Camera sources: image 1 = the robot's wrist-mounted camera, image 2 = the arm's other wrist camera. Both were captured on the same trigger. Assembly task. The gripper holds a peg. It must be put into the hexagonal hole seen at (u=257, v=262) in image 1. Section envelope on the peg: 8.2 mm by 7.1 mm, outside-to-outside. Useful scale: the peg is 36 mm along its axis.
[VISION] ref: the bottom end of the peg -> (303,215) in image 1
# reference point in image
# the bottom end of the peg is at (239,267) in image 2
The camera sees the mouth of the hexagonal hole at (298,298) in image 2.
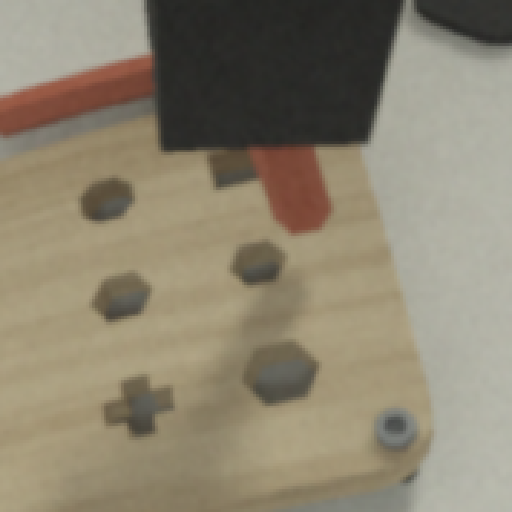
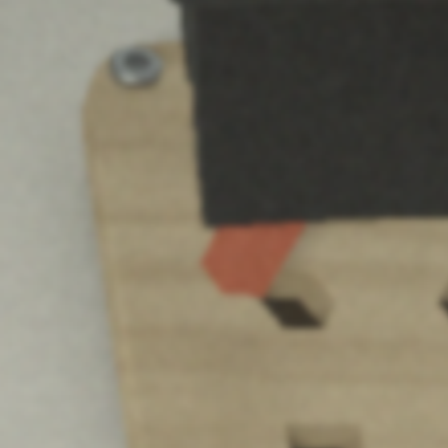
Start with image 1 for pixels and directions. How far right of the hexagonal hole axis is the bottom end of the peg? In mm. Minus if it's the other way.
8

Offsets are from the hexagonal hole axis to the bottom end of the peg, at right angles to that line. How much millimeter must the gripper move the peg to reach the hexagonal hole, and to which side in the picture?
8 mm to the left

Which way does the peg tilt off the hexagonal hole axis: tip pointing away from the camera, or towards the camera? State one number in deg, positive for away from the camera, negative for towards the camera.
-4

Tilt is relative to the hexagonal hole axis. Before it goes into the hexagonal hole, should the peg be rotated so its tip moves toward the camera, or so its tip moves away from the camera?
It should be rotated so its tip moves away from the camera.

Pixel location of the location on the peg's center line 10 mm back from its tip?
(288,169)

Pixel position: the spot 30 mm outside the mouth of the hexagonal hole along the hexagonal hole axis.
(209,132)

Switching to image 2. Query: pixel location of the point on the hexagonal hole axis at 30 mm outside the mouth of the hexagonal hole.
(386,129)

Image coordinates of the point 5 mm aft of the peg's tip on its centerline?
(253,242)

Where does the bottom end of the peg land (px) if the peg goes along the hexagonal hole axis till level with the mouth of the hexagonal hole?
(223,305)

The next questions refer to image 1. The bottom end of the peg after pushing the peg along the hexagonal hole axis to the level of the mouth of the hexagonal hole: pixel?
(311,245)
